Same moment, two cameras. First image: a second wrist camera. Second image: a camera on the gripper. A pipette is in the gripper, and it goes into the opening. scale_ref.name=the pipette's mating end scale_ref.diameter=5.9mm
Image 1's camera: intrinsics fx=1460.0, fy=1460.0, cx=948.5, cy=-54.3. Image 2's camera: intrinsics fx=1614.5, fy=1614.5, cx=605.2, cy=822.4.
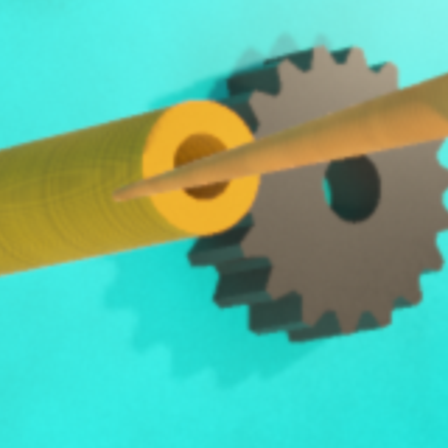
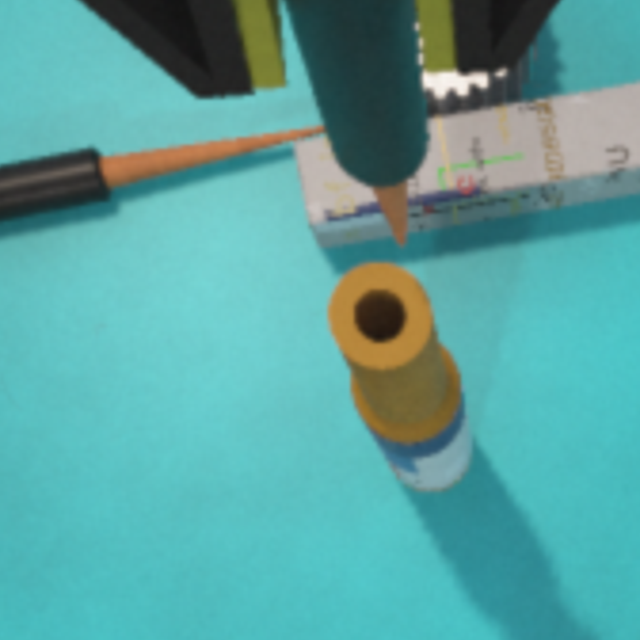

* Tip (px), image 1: (117, 195)
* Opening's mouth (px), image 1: (203, 166)
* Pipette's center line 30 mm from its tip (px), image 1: (360, 129)
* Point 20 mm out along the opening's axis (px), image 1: (352, 132)
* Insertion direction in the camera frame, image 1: [-0.90, 0.22, 0.38]
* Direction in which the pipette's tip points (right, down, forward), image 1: [-0.90, 0.25, 0.35]
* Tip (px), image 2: (401, 240)
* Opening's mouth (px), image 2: (380, 315)
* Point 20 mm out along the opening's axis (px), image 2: (366, 277)
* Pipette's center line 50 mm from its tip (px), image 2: (376, 123)
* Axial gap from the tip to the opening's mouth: 0 mm
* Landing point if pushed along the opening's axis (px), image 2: (401, 240)
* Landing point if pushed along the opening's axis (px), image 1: (116, 195)
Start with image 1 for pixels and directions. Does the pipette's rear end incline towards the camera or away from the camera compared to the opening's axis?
Away
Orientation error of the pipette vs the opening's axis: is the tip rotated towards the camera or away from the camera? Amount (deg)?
Towards, 2°
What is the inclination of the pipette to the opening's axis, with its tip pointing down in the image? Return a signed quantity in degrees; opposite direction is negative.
2
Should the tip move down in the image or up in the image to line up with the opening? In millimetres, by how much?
Up, 1 mm
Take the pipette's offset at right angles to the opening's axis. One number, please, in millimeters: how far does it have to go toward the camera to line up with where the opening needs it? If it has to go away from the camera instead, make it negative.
-10 mm
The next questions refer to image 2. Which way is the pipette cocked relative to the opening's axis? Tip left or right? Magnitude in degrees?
Left, 1°
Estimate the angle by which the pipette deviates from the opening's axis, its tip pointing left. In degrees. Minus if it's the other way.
1
